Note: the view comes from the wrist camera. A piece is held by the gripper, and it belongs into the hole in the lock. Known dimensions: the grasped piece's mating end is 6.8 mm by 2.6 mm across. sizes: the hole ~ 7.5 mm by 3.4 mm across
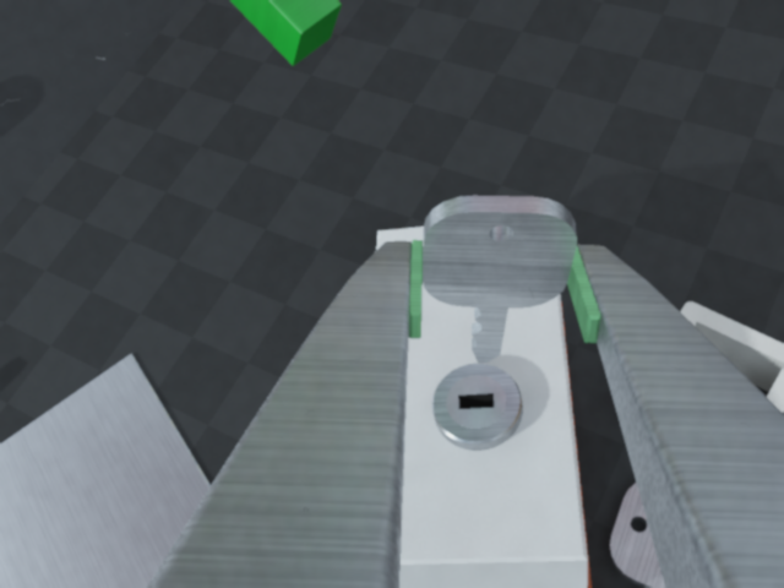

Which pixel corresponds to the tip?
x=482, y=357
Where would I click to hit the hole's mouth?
x=476, y=401
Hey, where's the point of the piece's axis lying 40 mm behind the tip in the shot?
x=500, y=227
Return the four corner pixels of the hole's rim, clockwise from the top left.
x=458, y=395, x=493, y=393, x=494, y=407, x=458, y=409
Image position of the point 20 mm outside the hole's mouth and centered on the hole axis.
x=465, y=353
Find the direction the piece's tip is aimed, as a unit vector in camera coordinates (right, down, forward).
[0.01, 0.61, 0.79]
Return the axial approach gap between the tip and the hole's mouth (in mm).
9.2 mm
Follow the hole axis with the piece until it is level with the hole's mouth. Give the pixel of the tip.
x=486, y=378
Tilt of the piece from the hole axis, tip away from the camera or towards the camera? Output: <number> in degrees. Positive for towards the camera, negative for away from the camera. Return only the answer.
1
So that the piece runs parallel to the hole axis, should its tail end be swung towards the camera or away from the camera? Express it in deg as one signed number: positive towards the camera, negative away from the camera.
1
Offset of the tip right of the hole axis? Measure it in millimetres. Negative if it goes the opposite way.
3.1
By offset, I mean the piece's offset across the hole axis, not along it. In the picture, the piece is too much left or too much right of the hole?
Too much right
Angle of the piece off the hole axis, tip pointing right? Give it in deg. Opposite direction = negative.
-10
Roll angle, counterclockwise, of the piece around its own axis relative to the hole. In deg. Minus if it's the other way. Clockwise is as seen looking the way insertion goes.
0
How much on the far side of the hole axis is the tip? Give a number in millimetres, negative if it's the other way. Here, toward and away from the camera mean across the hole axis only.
4.9
